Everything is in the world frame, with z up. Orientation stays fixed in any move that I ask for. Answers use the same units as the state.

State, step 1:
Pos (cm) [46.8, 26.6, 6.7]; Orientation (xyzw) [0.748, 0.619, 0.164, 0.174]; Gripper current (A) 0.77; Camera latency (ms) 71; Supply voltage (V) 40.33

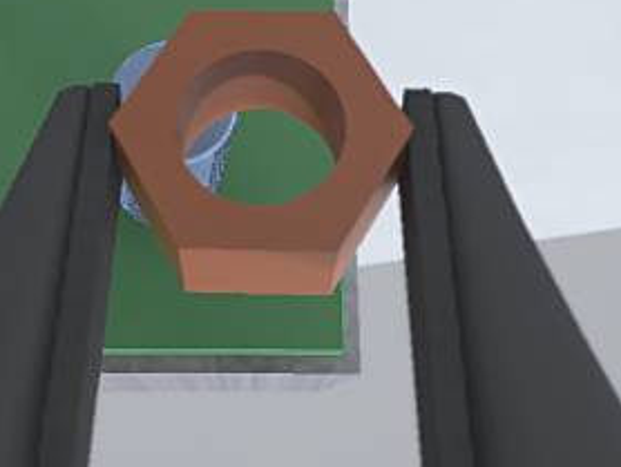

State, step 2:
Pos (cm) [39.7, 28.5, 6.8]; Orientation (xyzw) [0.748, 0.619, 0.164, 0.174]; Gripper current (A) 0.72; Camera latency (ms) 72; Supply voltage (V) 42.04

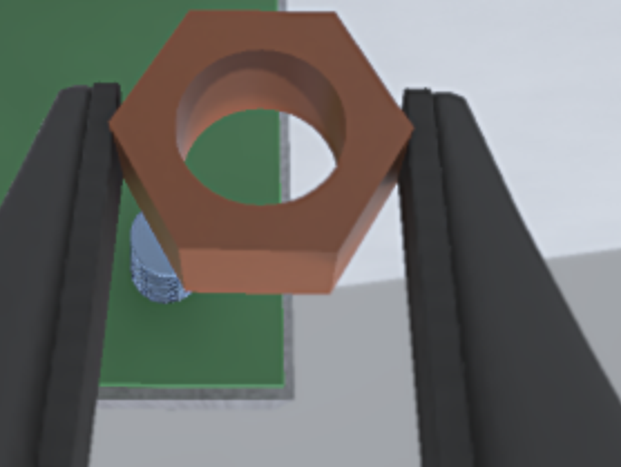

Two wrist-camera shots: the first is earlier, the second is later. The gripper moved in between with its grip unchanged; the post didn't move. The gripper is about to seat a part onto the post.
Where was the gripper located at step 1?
[46.8, 26.6, 6.7]
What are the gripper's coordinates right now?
[39.7, 28.5, 6.8]
